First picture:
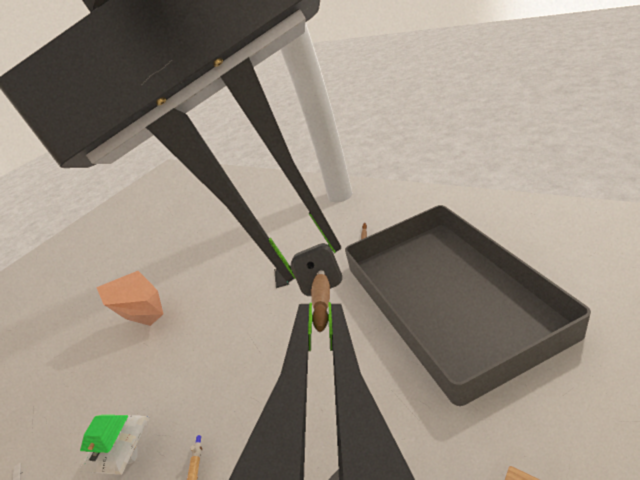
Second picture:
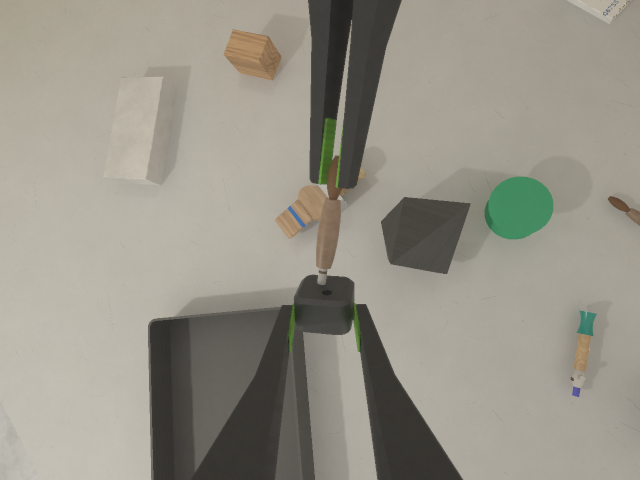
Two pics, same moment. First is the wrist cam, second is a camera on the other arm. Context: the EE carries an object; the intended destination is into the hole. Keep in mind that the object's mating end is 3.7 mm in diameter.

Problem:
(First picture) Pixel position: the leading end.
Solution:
(321, 273)
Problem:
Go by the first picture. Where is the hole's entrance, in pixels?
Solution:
(310, 265)
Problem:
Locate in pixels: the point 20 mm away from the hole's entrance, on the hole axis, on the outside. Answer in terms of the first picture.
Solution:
(310, 271)
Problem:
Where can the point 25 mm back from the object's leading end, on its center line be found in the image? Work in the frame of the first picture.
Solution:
(320, 294)
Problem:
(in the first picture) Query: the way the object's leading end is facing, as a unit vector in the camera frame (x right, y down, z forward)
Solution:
[0.01, -0.34, 0.94]
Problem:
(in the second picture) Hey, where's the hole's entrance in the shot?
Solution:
(327, 292)
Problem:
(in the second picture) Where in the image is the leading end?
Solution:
(321, 283)
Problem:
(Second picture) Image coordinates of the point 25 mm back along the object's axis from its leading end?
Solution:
(328, 228)
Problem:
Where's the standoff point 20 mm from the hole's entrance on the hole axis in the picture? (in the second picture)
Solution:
(325, 250)
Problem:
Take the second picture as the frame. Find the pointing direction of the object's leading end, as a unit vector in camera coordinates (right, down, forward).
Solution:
[-0.13, 0.97, 0.21]
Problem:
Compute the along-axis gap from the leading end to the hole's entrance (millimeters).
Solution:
1
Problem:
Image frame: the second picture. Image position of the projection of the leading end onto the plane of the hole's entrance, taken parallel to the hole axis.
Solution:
(321, 284)
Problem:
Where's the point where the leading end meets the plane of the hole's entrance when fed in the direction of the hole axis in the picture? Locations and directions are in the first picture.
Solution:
(321, 273)
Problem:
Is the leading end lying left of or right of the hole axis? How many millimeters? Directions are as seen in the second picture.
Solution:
2 mm left
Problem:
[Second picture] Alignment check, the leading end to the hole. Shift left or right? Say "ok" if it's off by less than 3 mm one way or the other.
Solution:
ok
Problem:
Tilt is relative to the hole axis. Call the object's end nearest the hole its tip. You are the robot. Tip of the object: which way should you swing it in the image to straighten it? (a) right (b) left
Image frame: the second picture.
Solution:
a
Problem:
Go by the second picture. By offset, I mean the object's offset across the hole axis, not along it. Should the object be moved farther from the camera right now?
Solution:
No
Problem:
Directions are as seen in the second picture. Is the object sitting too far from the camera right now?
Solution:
Yes
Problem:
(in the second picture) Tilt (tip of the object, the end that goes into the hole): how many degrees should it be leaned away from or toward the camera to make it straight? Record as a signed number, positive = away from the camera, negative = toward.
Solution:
11.7°
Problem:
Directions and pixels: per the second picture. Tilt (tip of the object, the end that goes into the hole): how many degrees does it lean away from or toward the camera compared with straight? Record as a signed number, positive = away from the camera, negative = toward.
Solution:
-11.7°
